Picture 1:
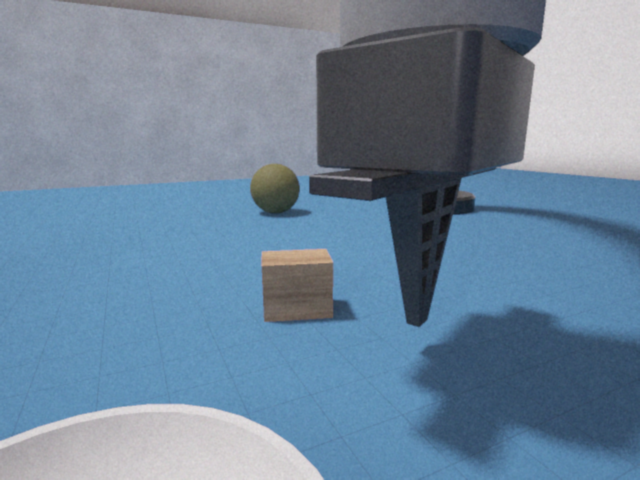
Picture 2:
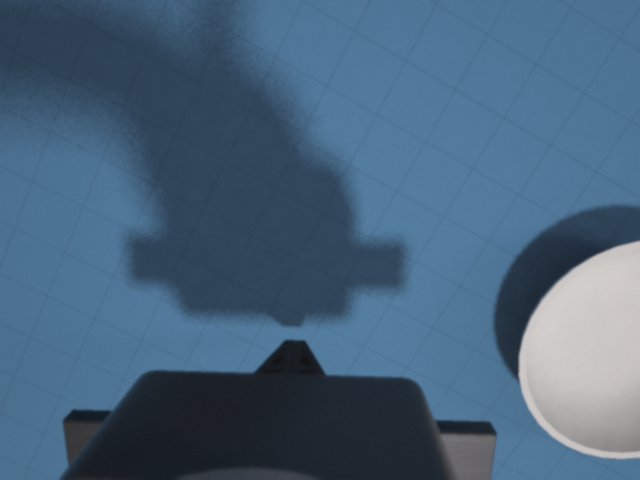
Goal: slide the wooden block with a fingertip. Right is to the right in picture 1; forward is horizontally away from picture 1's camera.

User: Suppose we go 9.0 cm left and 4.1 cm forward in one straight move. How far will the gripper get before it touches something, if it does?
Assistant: About 5.3 cm
